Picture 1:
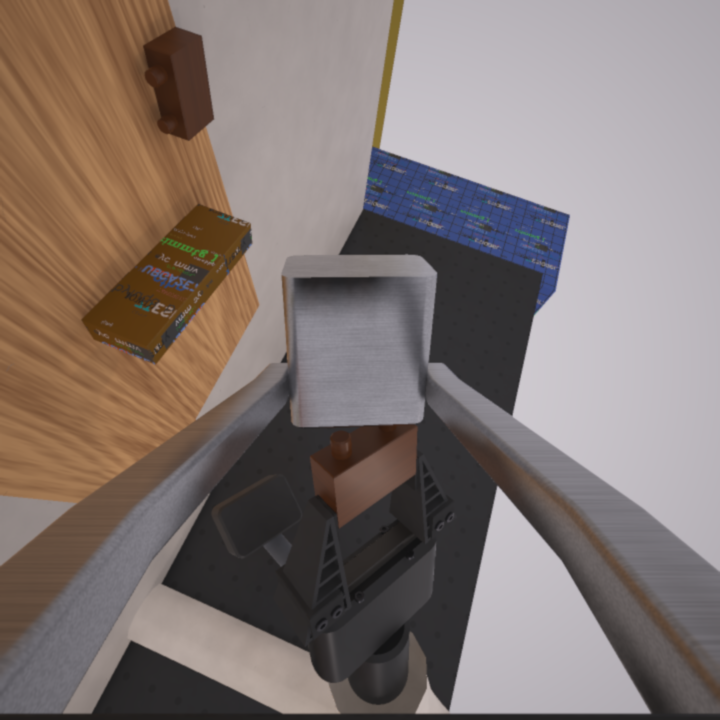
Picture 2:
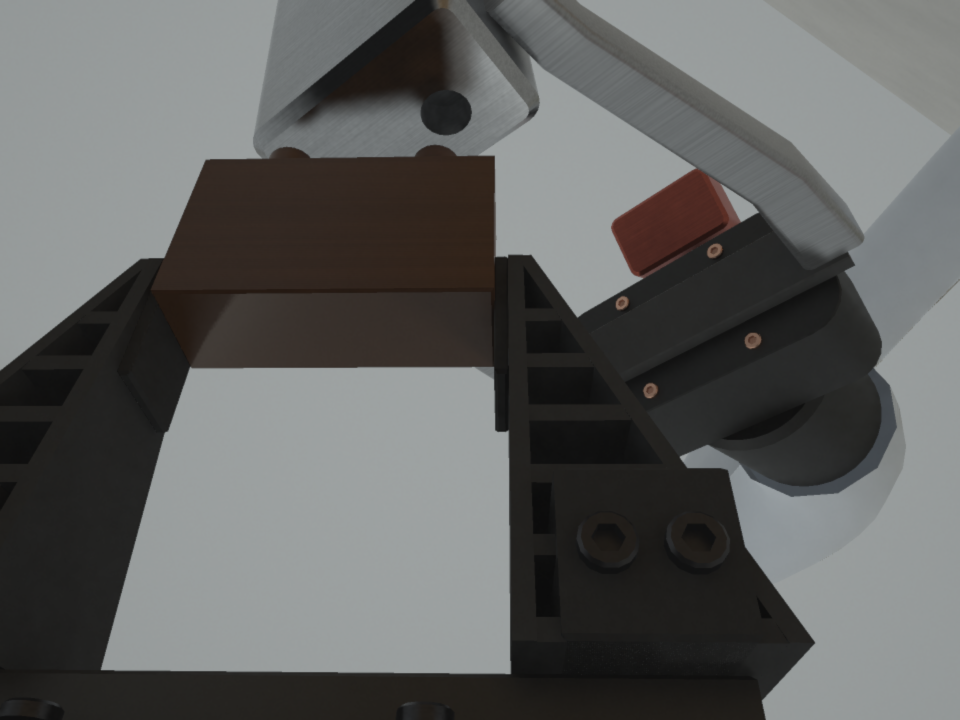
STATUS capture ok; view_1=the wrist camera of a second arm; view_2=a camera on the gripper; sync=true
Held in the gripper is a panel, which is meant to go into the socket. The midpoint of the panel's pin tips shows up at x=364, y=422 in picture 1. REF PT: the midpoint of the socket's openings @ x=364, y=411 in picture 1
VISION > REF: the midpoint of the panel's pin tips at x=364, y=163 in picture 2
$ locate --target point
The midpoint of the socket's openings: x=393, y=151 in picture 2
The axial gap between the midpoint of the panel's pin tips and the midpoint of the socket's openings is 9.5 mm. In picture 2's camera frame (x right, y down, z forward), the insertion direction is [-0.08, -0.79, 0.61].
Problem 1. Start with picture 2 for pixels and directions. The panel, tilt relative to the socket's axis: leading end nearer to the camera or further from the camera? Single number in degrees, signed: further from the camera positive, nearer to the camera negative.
1
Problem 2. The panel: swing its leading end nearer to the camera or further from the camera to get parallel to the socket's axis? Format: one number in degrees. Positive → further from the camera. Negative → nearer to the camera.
-1
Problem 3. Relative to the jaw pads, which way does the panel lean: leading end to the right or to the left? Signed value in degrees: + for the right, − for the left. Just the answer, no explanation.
0
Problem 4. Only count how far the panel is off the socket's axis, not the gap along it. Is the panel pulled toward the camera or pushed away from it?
pulled
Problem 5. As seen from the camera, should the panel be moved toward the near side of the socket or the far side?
far
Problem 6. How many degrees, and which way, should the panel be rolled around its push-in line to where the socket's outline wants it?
35° counterclockwise.
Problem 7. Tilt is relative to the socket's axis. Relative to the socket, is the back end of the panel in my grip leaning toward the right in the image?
No
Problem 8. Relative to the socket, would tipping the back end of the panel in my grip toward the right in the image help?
Yes
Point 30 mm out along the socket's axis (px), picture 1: x=362, y=472
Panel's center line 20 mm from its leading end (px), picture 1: x=366, y=458
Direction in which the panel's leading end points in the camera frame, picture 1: [-0.05, -0.86, -0.52]
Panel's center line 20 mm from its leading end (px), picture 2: x=349, y=241
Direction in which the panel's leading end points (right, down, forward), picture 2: [0.02, -0.77, 0.63]
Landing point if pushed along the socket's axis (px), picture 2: x=365, y=130
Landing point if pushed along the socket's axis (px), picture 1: x=365, y=402
